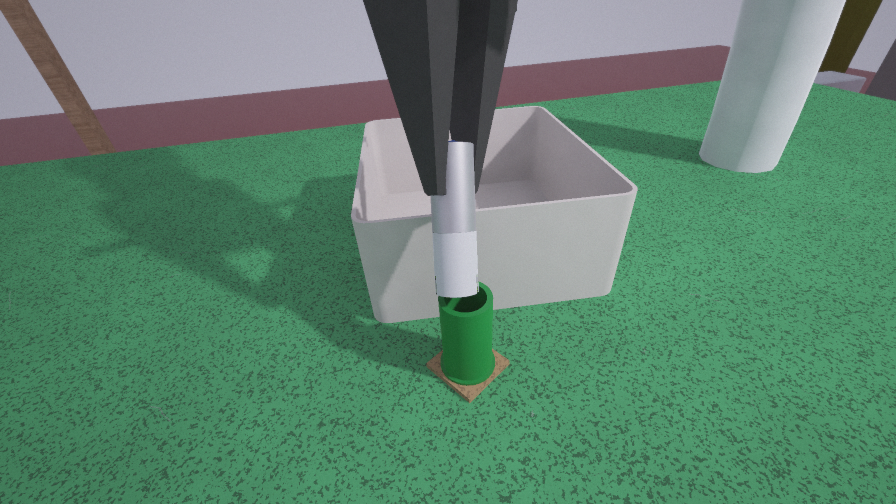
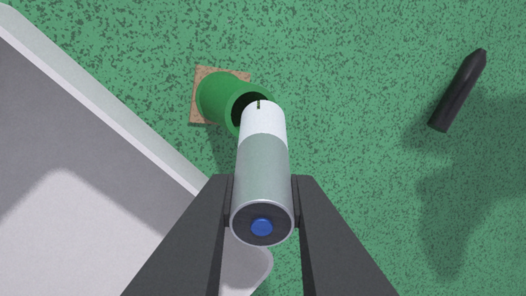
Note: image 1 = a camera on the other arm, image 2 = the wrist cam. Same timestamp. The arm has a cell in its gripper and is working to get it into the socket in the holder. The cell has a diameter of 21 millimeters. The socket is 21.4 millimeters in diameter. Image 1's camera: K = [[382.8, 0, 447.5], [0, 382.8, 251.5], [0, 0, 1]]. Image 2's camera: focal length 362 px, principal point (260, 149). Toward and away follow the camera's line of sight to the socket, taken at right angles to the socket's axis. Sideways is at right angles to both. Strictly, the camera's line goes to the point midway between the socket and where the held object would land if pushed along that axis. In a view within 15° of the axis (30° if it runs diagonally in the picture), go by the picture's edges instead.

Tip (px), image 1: (456, 292)
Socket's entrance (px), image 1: (465, 297)
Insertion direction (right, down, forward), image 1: [0.05, 0.81, 0.59]
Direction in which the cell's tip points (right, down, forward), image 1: [0.05, 0.99, 0.14]
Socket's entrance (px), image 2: (251, 113)
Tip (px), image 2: (263, 119)
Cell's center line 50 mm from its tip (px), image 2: (262, 185)
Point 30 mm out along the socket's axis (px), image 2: (278, 127)
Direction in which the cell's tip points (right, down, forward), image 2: [0.01, -0.55, 0.84]
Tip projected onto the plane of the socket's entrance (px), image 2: (259, 117)
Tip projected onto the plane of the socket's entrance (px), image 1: (457, 299)
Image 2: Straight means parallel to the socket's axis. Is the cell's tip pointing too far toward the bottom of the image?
No
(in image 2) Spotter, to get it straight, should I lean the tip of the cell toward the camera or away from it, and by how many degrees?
Toward the camera, 12.9°
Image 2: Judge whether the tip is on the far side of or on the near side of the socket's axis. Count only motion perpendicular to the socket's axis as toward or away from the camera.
Far side
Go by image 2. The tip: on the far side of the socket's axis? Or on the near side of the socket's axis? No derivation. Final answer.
Far side
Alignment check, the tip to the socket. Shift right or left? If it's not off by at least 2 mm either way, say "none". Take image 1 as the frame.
Right
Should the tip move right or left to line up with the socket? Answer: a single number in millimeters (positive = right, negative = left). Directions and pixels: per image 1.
4
